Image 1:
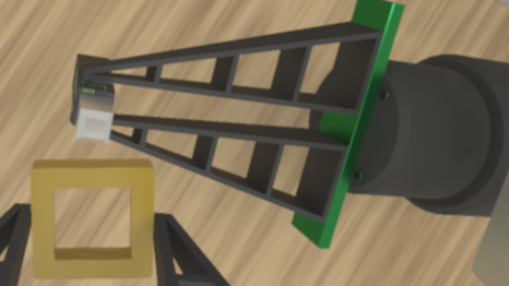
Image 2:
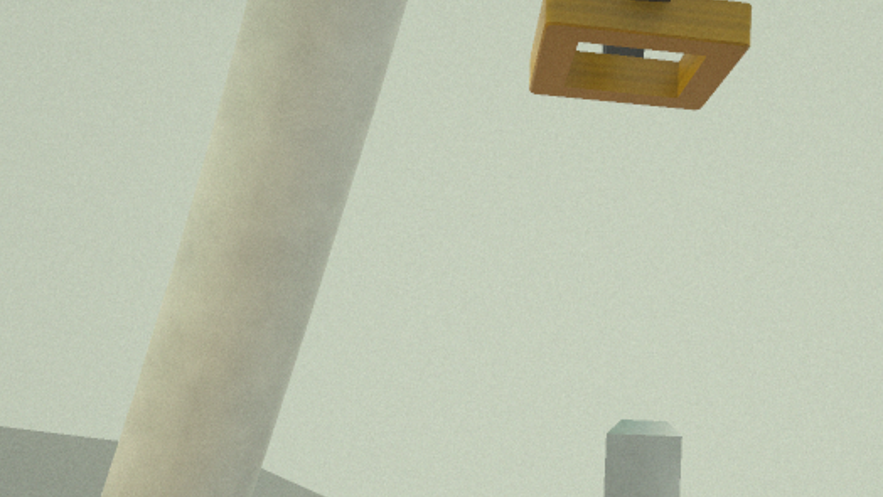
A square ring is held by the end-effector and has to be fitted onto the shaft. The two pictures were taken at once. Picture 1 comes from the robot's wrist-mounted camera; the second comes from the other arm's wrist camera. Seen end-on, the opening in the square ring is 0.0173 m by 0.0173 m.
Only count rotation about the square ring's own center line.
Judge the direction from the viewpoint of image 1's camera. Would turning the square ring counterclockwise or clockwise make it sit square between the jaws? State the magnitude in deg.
3.6° clockwise
